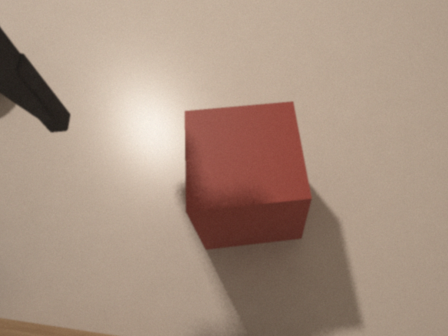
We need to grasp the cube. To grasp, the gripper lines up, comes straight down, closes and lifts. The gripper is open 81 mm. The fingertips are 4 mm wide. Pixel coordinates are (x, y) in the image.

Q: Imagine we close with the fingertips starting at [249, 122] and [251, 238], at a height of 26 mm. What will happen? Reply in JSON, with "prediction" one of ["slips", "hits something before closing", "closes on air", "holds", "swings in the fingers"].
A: {"prediction": "holds"}
